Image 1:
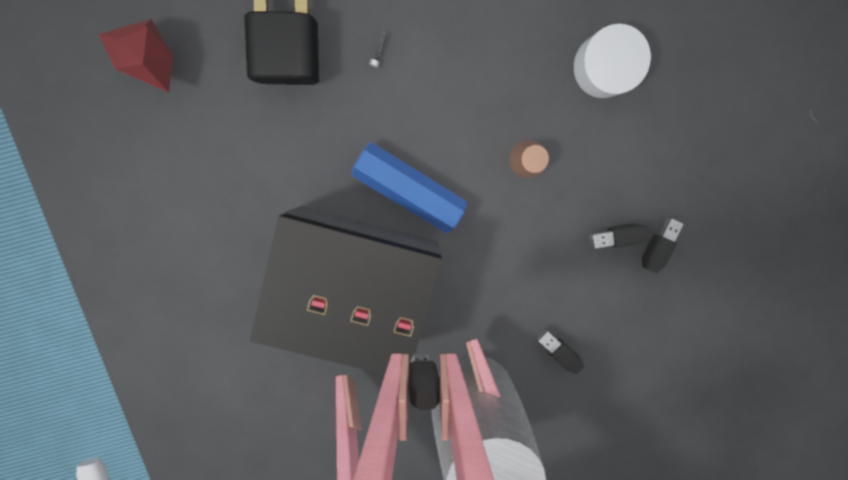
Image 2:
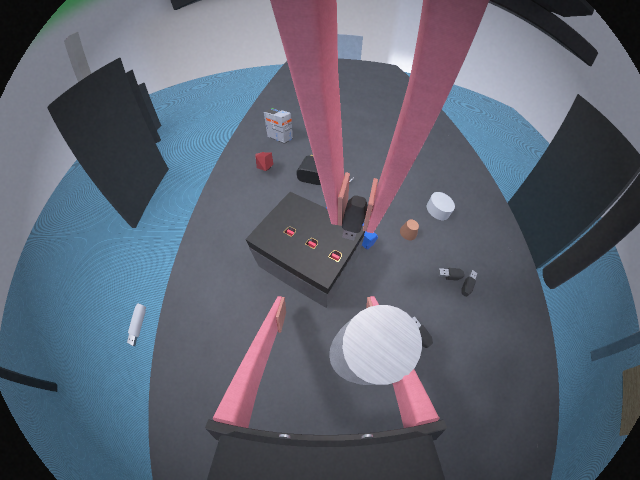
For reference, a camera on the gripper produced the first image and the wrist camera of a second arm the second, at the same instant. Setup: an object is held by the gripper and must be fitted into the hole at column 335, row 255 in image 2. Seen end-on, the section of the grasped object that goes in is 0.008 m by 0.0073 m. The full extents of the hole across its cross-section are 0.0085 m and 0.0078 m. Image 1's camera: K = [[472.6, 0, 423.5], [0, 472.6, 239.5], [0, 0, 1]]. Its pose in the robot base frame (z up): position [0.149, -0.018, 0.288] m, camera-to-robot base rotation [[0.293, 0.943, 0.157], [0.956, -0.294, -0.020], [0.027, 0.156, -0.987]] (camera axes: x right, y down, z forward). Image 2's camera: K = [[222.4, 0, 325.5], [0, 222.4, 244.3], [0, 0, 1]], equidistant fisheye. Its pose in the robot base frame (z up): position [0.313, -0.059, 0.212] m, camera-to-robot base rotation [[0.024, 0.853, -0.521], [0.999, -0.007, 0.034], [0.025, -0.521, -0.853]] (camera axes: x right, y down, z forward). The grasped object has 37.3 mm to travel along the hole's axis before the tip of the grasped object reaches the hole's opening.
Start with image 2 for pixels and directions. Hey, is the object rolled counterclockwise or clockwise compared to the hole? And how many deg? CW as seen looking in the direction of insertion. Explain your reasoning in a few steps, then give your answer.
Across its leading end, its midline runs from (343, 233) to (355, 236)
Matched to the hole, that would run from (343, 231) to (354, 237)
So it's rolled about 15° counterclockwise
So: Counterclockwise, 15°

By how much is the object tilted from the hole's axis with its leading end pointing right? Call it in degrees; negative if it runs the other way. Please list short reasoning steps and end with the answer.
Leading end at (349, 234)
30 mm back along its center line: (357, 205)
If it were straight, that would be at (355, 204)
The difference has a component of 2.6 px right
At about 1.82 px/mm, that's 2.6 / 1.82 = 1.4 mm
Its rear end leans asin(1.4 / 30) = 3° that way, so its leading end points left
So: -3

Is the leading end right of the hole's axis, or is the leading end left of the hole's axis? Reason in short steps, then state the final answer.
Leading end at (349, 234), hole at (335, 255)
Gap along the axis ≈ 37.3 mm
Pushed straight in, it lands at (343, 260)
Its miss has a component of 8.8 px right
Scale that way ≈ 1.24 px/mm
Offset = 8.8 / 1.24 = 7.1 mm
So: Right

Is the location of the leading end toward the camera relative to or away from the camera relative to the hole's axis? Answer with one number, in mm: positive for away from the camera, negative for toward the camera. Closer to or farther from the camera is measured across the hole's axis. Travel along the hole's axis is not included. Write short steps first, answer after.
Image 2: leading end at (349, 234), hole at (335, 255)
Image 1: leading end at (420, 361), hole at (404, 326)
Let g be the gap along the axis, d the offset away from image 2's camera, and s the offset to the right in image 2
s ≈ 7.1 mm
In image 2 it looks 14.7 mm out along the axis: 0.48 g + 0.87 d - 0.04 s = 14.7
In image 1 it looks 14.8 mm out along the axis: 0.33 g - 0.93 d - 0.13 s = 14.8
Solving: g = 37.6 mm, d = -3.5 mm
So: -3.5
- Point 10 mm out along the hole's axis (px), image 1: (404, 333)
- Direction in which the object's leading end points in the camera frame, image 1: [-0.08, -0.17, 0.98]
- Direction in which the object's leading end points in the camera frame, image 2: [-0.07, 0.50, 0.87]
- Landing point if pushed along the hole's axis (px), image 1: (418, 331)

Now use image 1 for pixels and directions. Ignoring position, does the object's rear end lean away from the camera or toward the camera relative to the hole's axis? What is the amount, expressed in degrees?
Away, 1°
